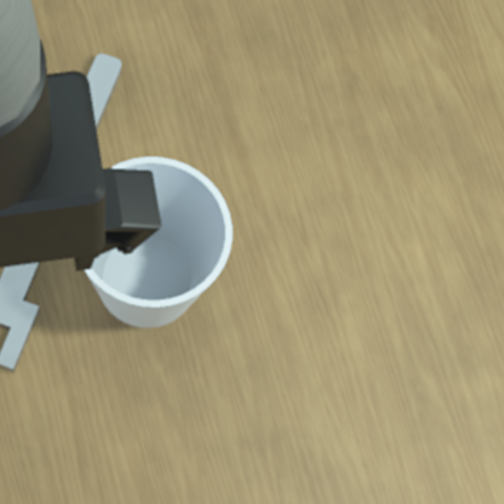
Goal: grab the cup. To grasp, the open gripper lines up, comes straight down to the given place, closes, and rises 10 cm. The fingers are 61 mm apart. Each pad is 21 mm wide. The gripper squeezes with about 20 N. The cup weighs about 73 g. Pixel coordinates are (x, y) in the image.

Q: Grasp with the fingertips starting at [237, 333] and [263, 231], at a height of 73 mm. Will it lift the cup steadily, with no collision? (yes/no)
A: no
